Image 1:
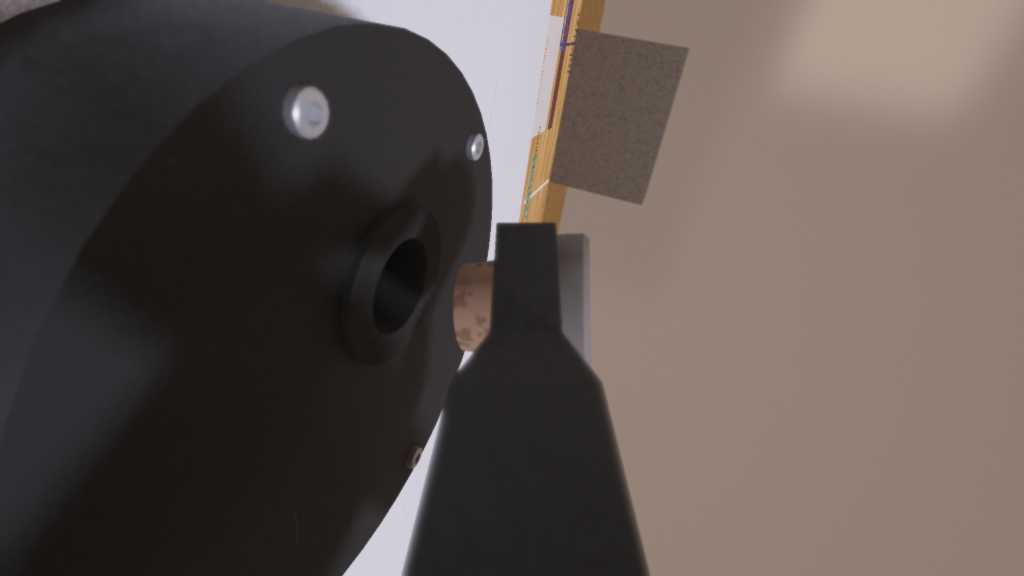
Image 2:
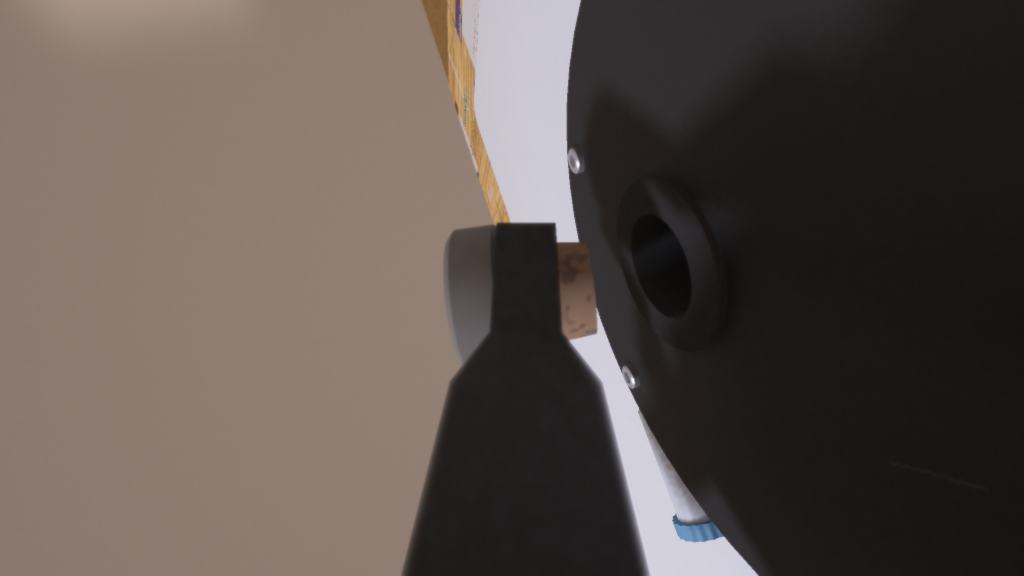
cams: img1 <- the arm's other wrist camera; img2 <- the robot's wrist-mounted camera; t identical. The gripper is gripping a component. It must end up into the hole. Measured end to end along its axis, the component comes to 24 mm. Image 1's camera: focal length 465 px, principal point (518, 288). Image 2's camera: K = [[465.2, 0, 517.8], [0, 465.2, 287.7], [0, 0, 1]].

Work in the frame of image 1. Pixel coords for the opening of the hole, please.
(402, 286)
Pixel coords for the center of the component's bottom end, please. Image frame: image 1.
(465, 307)
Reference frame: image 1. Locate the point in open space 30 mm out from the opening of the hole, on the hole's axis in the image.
(543, 332)
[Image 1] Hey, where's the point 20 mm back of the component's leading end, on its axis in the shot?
(568, 307)
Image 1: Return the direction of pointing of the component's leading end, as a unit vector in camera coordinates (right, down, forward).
[-0.99, 0.01, 0.16]
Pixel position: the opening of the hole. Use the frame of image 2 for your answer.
(658, 266)
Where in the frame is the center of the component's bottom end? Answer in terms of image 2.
(590, 287)
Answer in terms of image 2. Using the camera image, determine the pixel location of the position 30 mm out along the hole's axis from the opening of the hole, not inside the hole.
(507, 313)
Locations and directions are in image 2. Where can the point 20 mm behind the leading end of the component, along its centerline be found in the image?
(482, 301)
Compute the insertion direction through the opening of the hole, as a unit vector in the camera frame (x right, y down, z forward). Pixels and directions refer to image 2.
[0.94, -0.28, 0.18]
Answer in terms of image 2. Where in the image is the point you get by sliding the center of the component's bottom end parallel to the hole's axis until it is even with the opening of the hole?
(658, 266)
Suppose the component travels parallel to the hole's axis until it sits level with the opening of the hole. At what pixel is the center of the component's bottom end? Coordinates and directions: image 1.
(402, 286)
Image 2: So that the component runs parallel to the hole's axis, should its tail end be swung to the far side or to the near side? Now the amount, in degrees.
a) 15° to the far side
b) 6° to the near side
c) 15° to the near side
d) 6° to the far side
c
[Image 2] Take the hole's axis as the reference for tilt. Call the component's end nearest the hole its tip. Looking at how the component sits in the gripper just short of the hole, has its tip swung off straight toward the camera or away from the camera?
Its tip has swung 15° toward the camera.
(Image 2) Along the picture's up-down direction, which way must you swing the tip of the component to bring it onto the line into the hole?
Upward
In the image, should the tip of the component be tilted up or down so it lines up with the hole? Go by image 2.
up
